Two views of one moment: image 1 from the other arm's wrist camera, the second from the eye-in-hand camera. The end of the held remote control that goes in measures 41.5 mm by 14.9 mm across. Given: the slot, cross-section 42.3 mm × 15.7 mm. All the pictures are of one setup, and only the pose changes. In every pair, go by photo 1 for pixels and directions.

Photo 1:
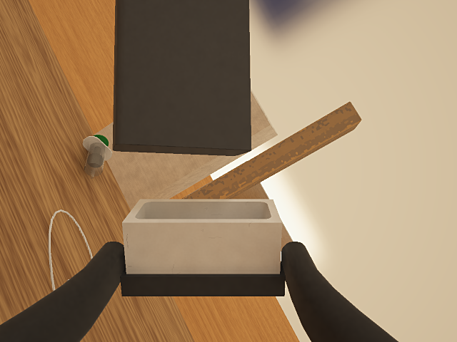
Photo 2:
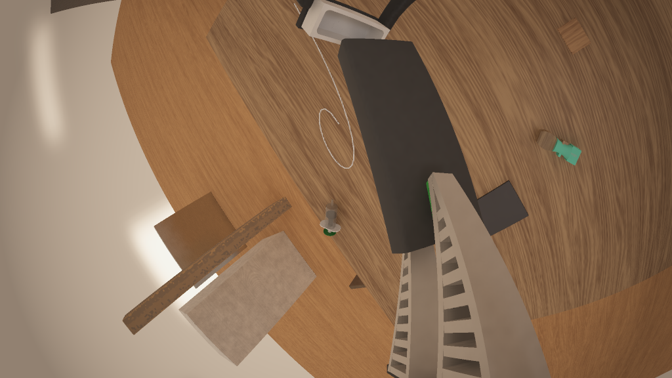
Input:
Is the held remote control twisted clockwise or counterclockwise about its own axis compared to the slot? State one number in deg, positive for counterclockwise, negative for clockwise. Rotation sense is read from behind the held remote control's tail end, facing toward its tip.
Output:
+22

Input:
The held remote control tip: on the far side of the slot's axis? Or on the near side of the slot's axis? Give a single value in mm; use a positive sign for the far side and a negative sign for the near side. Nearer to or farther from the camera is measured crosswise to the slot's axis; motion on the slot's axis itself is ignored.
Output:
+0.9

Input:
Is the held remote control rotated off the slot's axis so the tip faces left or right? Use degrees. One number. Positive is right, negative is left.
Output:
-1

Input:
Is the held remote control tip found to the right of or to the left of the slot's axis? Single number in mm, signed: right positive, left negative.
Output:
-6.1

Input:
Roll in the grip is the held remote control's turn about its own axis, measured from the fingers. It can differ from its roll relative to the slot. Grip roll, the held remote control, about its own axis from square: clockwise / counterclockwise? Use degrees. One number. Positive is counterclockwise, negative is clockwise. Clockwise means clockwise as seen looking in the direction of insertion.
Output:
-2

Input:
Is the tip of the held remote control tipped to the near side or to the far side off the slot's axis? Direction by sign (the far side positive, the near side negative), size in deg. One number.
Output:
-19

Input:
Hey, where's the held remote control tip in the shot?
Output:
(183, 151)

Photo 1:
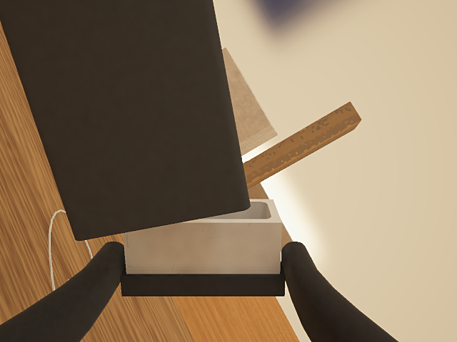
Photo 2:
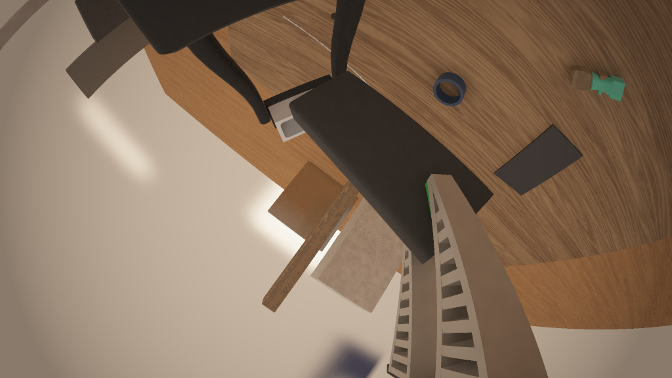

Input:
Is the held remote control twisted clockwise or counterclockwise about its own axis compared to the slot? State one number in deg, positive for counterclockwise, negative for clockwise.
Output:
+1

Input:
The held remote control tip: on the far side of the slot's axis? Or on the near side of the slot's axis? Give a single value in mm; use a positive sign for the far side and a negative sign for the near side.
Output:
-24.2

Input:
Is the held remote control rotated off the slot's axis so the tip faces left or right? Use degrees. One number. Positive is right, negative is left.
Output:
+11

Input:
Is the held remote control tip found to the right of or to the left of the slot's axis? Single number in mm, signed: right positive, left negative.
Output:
-10.7

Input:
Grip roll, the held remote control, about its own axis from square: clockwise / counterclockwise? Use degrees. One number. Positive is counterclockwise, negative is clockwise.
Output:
+12

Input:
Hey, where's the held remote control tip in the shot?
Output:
(166, 213)

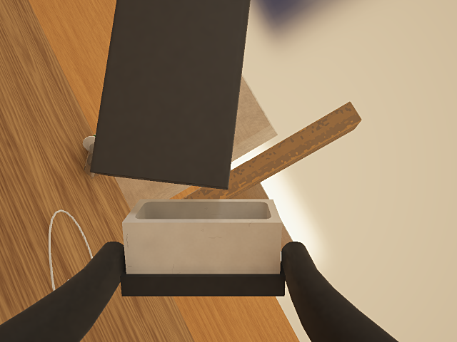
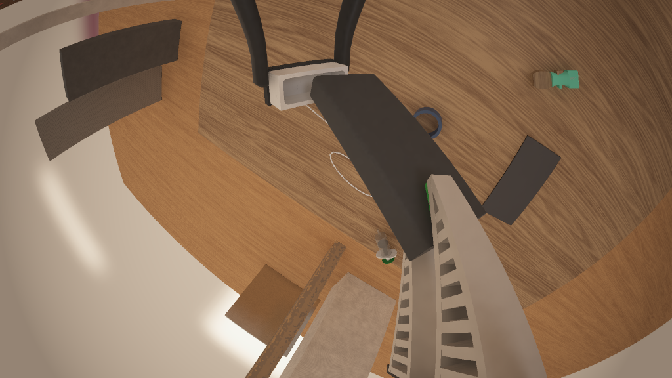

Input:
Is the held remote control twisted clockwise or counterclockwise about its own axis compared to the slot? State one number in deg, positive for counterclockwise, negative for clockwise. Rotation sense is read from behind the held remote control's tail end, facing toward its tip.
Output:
-2

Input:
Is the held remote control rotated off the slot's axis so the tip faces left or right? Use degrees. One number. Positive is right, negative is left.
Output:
-9

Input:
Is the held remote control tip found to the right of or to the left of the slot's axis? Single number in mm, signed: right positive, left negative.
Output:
-13.1

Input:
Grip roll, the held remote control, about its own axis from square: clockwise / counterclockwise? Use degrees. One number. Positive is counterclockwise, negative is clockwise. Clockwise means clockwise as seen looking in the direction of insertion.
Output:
-9

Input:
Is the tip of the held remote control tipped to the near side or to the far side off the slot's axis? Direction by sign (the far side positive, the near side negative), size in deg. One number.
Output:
-19

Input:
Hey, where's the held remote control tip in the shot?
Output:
(162, 181)

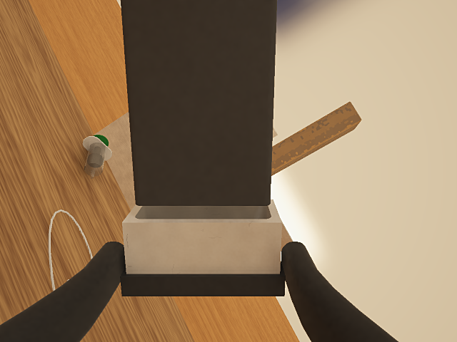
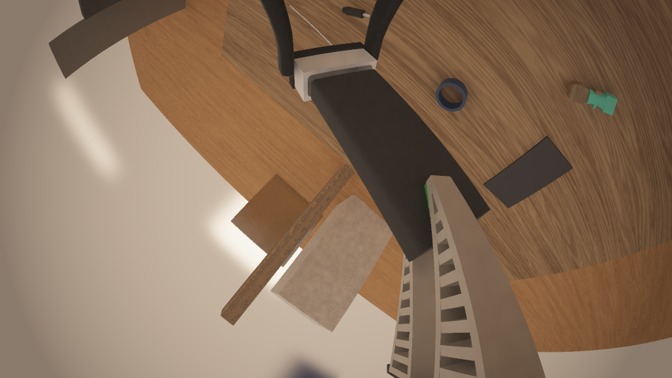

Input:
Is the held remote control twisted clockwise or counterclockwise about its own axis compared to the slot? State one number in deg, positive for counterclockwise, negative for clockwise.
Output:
0

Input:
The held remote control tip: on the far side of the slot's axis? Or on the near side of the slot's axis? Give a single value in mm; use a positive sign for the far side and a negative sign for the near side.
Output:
0.0

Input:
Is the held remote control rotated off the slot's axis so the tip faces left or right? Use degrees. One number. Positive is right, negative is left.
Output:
0

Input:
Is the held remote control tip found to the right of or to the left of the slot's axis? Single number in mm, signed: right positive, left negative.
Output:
0.0

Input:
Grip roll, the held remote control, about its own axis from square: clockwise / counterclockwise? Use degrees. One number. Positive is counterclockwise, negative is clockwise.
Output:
0

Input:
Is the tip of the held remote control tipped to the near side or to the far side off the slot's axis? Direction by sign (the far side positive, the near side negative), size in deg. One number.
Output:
0

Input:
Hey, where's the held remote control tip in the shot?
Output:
(204, 198)

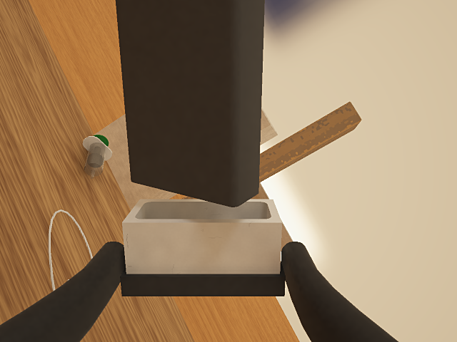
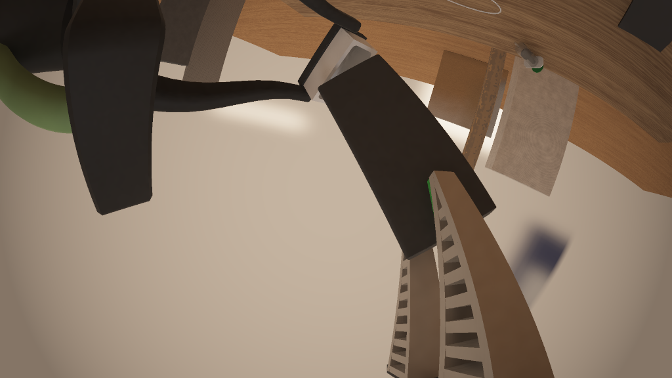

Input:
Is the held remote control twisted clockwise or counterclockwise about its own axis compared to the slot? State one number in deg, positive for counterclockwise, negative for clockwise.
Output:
-33

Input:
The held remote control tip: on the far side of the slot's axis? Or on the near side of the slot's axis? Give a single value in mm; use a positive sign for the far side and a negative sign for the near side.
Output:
-1.2

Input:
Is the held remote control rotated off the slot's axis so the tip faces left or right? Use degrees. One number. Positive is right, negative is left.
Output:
0

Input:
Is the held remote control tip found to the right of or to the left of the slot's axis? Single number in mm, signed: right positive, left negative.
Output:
-3.8

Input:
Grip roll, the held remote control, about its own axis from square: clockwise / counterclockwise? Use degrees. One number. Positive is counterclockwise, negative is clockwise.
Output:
+27

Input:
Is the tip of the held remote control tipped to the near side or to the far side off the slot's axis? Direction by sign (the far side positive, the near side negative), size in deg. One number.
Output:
+2

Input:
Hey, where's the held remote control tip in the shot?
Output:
(191, 186)

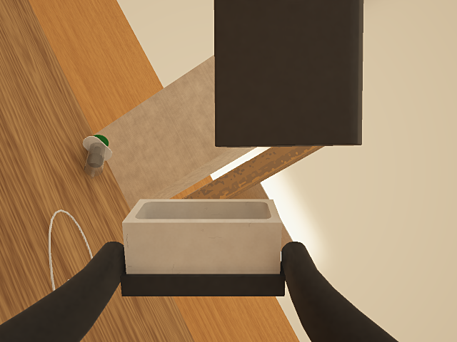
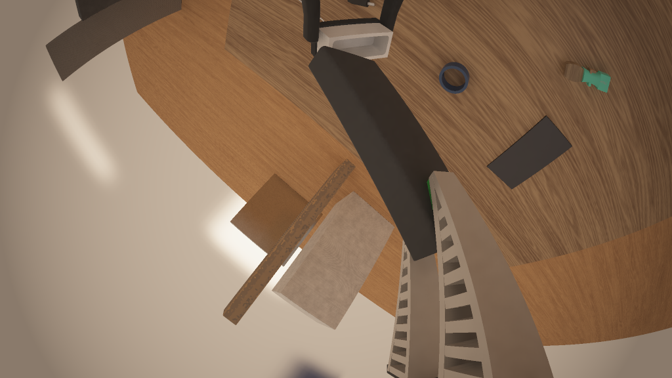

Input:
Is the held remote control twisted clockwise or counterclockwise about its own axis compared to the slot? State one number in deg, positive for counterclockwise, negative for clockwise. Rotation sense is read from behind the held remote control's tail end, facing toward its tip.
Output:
-27

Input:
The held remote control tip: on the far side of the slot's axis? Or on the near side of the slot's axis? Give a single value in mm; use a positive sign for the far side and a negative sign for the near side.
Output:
-3.0

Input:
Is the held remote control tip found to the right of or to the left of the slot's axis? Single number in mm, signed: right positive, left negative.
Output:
+25.0

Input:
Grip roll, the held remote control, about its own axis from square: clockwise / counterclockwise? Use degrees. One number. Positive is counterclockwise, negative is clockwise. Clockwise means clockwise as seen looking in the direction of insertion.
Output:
-27

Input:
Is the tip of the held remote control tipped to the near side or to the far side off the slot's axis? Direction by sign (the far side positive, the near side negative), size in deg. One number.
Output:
-12

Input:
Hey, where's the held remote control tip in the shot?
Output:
(285, 146)
